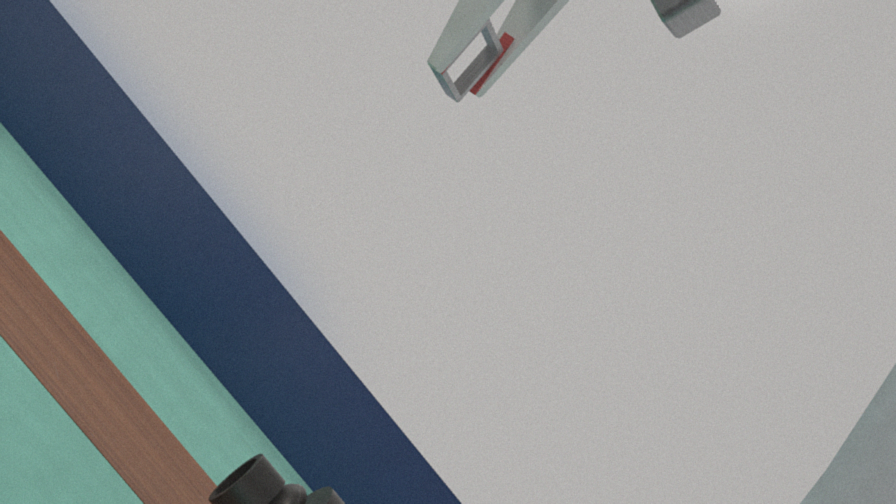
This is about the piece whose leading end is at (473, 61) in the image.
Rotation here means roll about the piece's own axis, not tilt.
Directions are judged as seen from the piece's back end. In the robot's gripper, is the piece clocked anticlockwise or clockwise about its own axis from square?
anticlockwise
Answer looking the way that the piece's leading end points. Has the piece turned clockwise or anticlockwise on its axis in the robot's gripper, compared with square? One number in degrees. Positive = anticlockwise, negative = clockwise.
13
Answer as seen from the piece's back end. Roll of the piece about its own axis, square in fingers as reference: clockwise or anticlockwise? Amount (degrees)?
anticlockwise, 13°
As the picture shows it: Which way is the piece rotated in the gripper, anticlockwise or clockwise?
clockwise
